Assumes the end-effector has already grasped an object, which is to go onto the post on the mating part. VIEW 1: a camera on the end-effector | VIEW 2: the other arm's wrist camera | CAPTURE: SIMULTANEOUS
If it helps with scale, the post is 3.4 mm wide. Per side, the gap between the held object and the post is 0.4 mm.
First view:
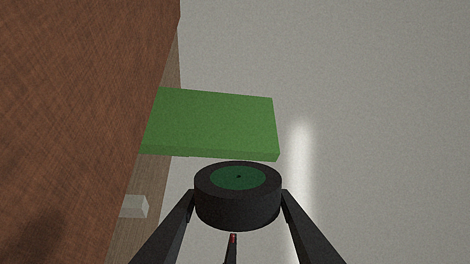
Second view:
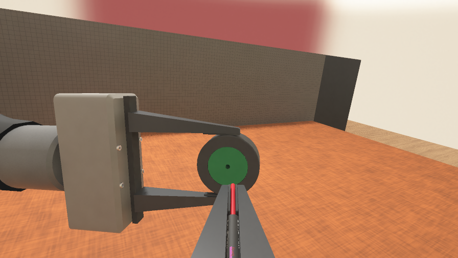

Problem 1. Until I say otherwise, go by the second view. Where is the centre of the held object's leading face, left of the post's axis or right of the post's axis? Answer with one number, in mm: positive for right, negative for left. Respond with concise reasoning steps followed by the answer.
Leading end at (227, 166), post at (232, 184)
Gap along the axis ≈ 30.6 mm
Pushed straight on, it lands at (226, 183)
Its miss has a component of 6.3 px left
Scale that way ≈ 1.33 px/mm
Offset = 6.3 / 1.33 = 4.7 mm
So: -4.7

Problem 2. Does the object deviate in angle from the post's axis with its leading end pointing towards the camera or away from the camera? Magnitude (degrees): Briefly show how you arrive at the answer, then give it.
Leading end at (227, 166)
20 mm back along its center line: (230, 160)
If it were straight, that would be at (228, 158)
The difference has a component of 1.6 px away from the camera
At about 0.97 px/mm, that's 1.6 / 0.97 = 1.6 mm
Its back end leans asin(1.6 / 20) = 5° that way, so its leading end points towards the camera
So: towards, 5°

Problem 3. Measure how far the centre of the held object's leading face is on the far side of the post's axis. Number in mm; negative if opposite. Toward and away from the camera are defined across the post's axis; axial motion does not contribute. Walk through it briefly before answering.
The second view: leading end at (227, 166), post at (232, 184)
The first view: leading end at (237, 205), post at (232, 234)
Let g be the gap along the axis, d the offset away from the second view's camera, and s the offset to the right in the second view
s ≈ -4.7 mm
In the second view it looks 15.5 mm out along the axis: 0.47 g - 0.88 d - 0.03 s = 15.5
In the first view it looks 18.3 mm out along the axis: 0.71 g - 0.06 d + 0.71 s = 18.3
Solving: g = 30.4 mm, d = -1.2 mm
So: -1.2

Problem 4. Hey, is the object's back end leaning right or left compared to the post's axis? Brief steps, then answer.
Leading end at (227, 166)
20 mm back along its center line: (230, 160)
If it were straight, that would be at (228, 158)
The difference has a component of 2.6 px right
At about 1.03 px/mm, that's 2.6 / 1.03 = 2.5 mm
Its back end leans asin(2.5 / 20) = 7° that way, so its leading end points left
So: right
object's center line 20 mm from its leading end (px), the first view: (237, 177)
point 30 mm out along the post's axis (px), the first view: (235, 201)
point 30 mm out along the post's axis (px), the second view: (232, 168)
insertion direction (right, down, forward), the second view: [0.00, 0.25, -0.97]
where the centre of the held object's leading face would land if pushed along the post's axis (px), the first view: (234, 239)

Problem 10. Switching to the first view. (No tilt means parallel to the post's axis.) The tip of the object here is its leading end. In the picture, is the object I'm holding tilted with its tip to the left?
No

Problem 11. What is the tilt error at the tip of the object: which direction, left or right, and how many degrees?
Right, 5°
